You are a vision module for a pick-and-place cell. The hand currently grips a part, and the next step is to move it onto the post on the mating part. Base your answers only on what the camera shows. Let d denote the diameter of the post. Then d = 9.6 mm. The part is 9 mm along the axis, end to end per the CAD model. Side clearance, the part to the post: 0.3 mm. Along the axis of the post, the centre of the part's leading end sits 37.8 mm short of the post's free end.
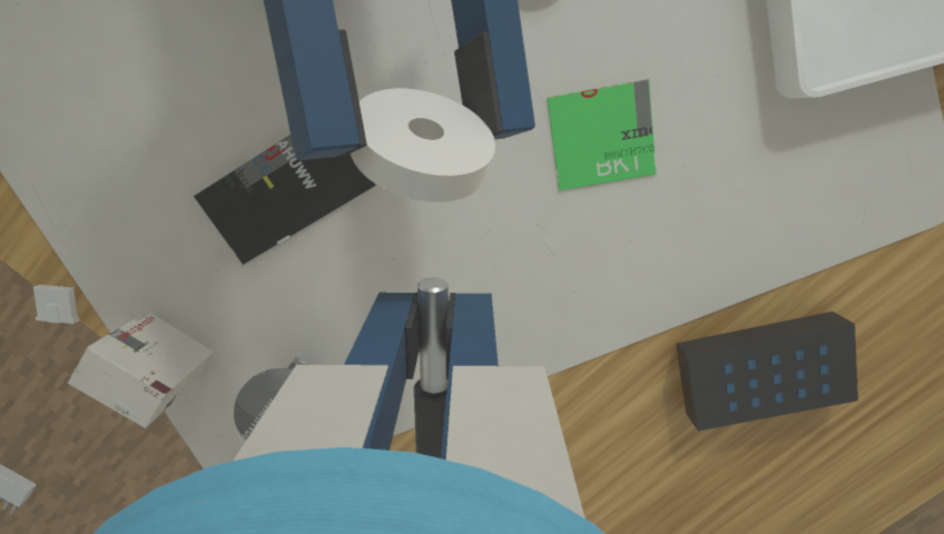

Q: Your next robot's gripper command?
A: Tilt the part's rear end 13° to the left and 24° further from the camera, pivoting on its leading end. Shift the part 3.2 mm to the right and 6.1 mm nearer to the camera. Then push it straight on.
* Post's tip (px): (432, 282)
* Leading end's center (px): (419, 156)
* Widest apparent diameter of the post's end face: 26 px
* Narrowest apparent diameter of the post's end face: 11 px
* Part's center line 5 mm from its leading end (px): (423, 141)
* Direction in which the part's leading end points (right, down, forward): [-0.27, 0.66, 0.70]
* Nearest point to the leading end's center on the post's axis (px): (430, 160)
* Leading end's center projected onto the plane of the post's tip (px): (422, 274)
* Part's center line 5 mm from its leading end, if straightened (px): (419, 138)
